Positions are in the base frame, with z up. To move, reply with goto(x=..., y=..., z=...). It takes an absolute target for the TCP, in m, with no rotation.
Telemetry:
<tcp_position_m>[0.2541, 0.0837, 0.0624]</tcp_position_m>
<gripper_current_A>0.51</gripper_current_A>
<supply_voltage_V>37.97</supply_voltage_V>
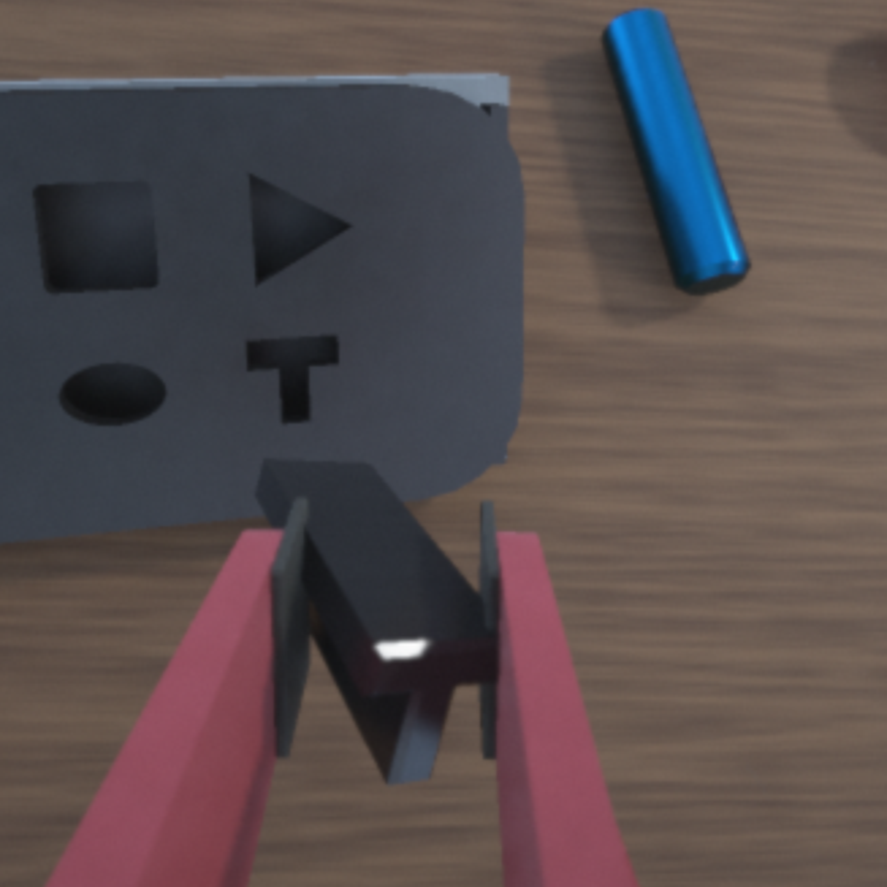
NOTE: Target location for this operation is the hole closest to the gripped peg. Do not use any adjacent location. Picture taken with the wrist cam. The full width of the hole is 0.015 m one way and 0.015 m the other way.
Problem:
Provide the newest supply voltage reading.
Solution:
37.97 V

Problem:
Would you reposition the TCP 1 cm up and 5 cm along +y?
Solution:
goto(x=0.2541, y=0.1337, z=0.0724)
